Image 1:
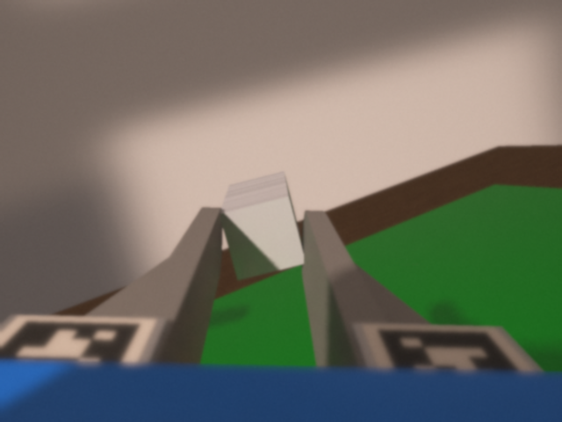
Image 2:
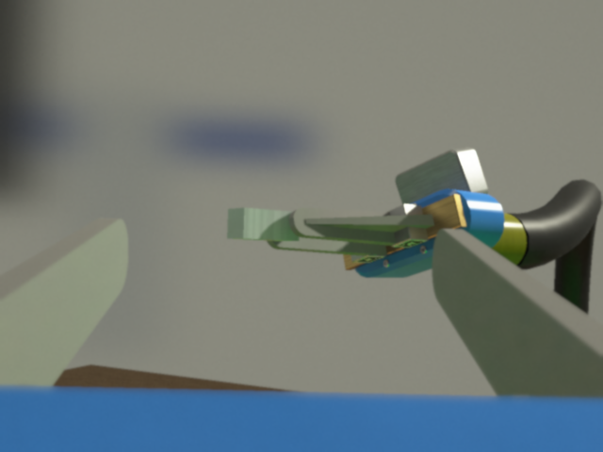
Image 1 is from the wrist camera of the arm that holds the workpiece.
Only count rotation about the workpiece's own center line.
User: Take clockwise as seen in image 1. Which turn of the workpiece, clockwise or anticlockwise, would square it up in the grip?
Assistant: Clockwise
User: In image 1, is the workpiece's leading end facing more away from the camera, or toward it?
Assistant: Away
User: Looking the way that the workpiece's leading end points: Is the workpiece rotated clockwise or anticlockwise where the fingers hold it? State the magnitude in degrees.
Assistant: Anticlockwise, 16.5°
